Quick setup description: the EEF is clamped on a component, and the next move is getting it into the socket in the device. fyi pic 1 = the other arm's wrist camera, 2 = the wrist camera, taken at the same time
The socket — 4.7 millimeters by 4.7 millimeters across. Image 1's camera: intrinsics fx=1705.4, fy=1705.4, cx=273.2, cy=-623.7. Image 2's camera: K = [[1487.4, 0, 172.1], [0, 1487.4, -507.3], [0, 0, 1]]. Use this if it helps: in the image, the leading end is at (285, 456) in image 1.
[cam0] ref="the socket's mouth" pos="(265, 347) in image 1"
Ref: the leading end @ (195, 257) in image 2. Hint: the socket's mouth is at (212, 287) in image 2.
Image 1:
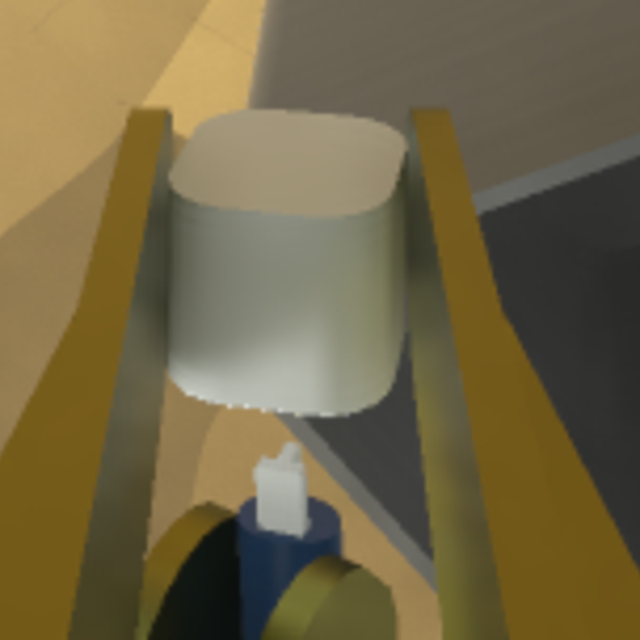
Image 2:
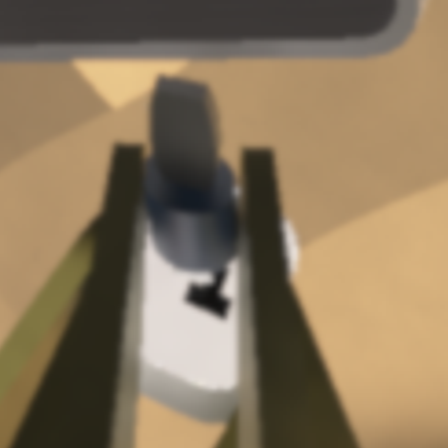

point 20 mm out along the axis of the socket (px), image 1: (264, 580)
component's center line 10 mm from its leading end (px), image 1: (291, 572)
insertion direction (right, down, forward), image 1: [0.00, -1.00, 0.02]
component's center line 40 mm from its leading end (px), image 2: (181, 90)
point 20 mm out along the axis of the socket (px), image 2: (215, 226)
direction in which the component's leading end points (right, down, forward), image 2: [0.04, 0.72, 0.69]
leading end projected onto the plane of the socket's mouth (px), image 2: (195, 284)
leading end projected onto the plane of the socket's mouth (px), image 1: (286, 351)
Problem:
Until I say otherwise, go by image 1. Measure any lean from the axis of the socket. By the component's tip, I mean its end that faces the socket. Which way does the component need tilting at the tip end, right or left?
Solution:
Right
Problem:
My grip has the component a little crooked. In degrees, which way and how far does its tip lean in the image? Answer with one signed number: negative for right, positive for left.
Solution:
3°
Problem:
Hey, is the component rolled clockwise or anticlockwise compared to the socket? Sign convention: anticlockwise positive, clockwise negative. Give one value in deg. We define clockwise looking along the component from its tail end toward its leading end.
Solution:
9
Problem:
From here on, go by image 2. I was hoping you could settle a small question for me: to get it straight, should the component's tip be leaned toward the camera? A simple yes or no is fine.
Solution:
No
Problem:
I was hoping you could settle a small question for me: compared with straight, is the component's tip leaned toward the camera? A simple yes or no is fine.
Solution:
Yes
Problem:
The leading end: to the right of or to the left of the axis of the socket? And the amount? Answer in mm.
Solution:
left, 2 mm
